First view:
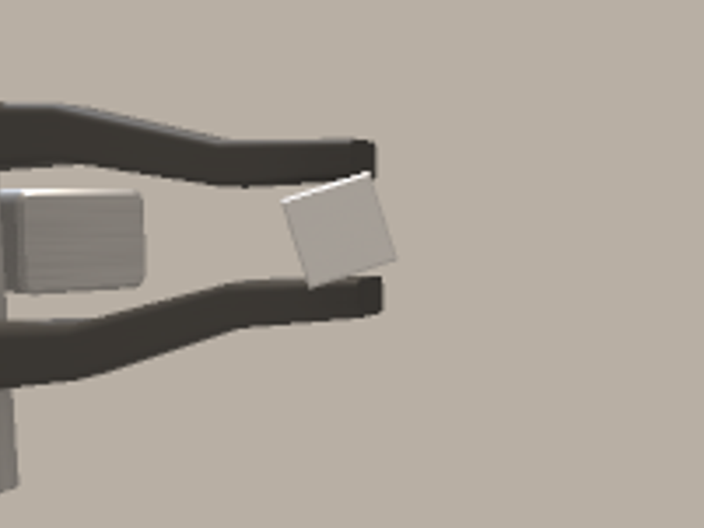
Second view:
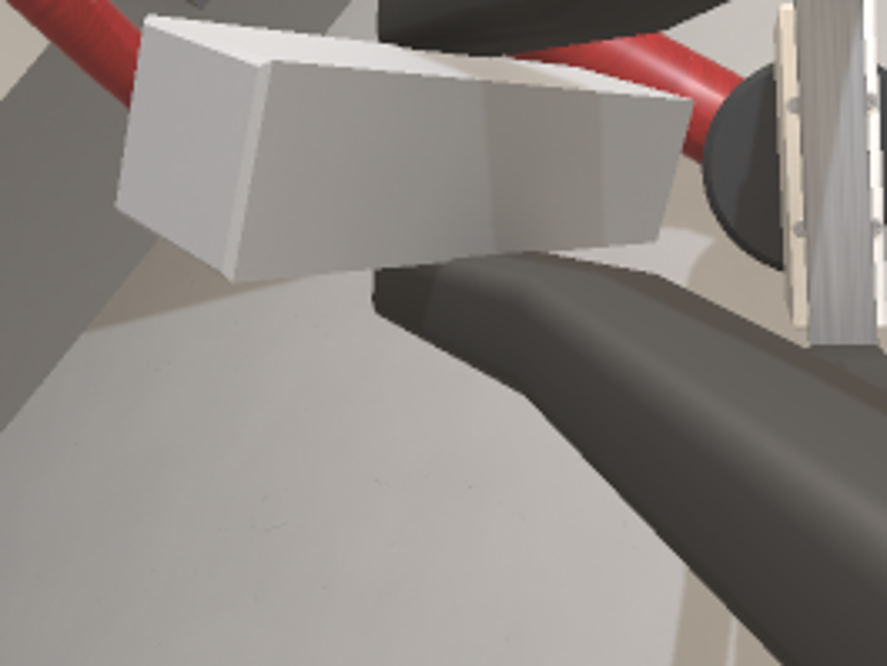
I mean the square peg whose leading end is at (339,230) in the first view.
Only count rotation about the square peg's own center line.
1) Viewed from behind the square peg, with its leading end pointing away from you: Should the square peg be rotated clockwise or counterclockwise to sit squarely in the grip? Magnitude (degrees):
Counterclockwise, 15.1°

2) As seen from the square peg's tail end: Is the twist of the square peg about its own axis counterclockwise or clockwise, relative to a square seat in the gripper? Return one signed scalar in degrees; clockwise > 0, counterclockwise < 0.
15.1

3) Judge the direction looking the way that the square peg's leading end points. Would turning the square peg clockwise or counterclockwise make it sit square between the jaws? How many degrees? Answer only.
Counterclockwise, 15.1°

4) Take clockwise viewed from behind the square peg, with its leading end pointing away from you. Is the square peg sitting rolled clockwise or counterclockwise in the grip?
Clockwise
